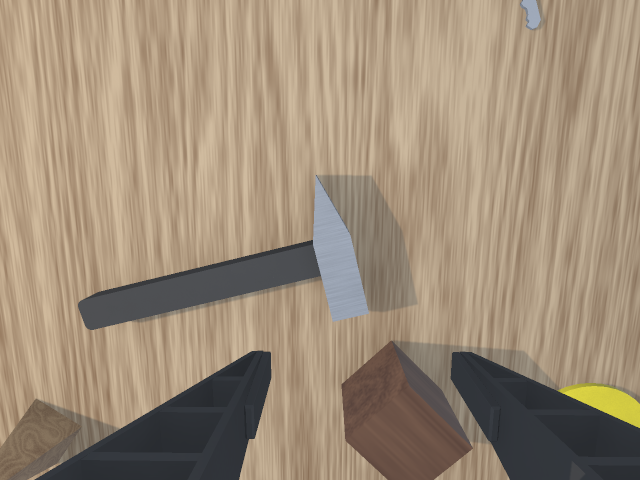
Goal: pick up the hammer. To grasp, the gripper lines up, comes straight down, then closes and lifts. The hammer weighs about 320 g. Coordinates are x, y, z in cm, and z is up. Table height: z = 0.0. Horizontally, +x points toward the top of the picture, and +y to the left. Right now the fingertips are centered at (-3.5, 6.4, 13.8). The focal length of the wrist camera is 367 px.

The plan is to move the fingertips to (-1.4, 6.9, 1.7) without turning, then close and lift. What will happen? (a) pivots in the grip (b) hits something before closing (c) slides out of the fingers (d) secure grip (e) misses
d

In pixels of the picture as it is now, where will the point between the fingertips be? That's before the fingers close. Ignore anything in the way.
(335, 233)
